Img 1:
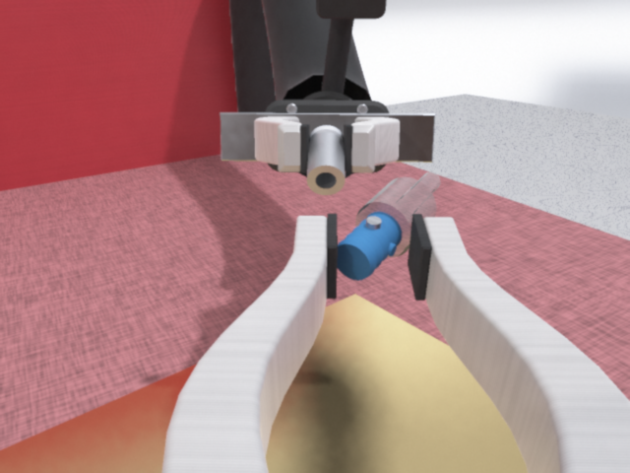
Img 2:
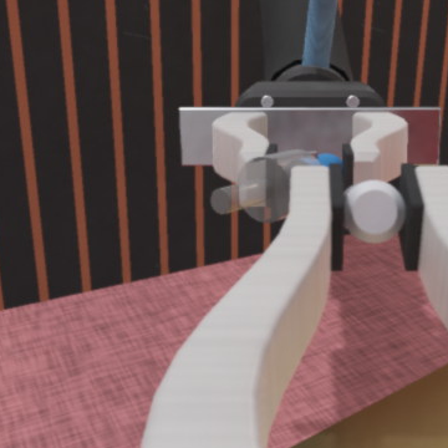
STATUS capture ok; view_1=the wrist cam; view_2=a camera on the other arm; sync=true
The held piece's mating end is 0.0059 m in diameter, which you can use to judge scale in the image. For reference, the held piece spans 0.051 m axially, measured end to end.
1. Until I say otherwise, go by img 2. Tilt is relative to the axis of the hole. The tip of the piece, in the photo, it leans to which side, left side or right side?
left

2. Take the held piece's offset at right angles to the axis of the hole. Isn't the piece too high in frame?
Yes

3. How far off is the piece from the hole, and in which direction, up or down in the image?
1.7 mm up

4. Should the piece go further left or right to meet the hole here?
right

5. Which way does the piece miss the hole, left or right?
left

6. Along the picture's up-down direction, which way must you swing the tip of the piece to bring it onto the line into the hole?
Upward

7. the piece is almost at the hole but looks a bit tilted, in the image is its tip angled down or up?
its tip is angled down.
